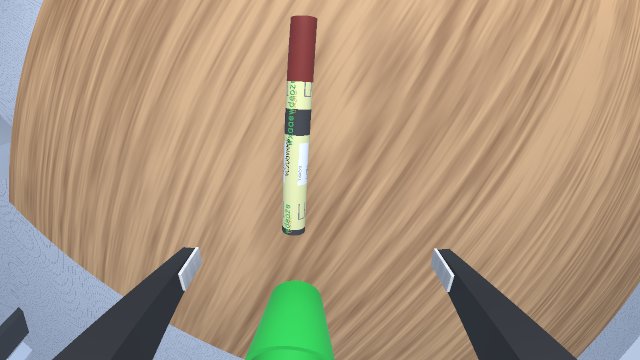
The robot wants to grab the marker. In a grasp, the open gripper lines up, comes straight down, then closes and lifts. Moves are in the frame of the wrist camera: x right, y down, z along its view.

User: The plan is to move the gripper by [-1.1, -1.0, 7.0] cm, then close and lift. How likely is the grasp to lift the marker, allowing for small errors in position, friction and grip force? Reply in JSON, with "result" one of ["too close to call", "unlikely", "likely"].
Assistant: {"result": "too close to call"}
